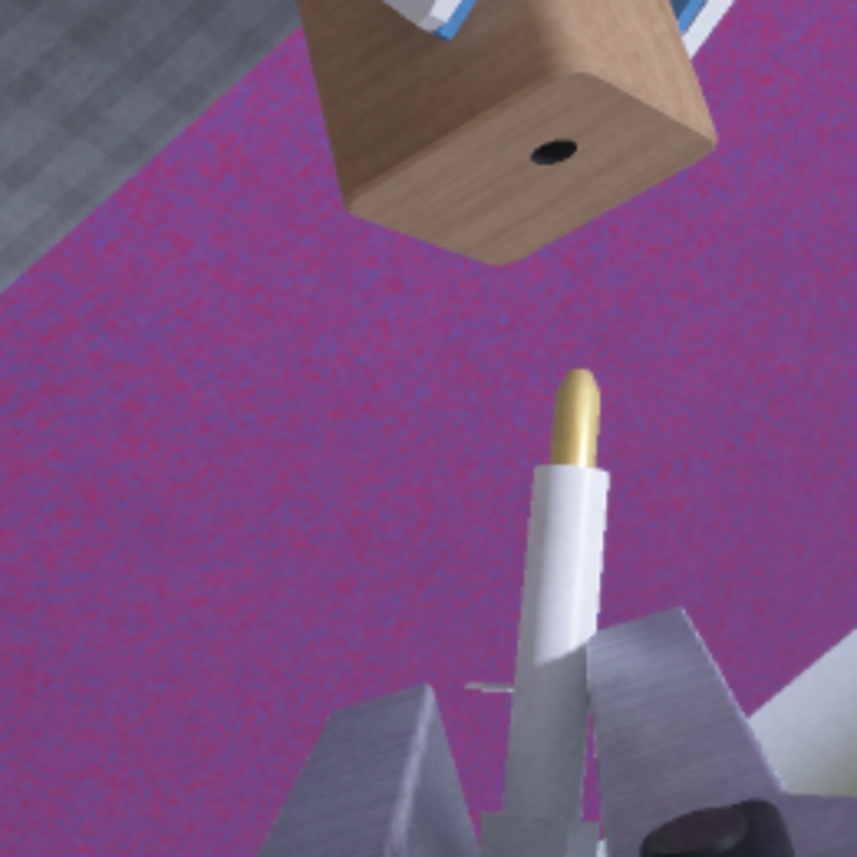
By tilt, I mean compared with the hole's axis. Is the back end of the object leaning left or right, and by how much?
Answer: Left, 21°

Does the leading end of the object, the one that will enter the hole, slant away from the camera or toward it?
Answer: toward

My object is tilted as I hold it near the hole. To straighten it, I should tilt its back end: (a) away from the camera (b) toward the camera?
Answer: b

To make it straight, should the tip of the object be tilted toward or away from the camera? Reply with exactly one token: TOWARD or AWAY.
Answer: AWAY

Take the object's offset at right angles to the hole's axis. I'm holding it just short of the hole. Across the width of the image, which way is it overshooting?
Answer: To the left.

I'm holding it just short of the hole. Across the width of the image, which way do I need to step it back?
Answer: To the right.

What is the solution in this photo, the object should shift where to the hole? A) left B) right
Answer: B
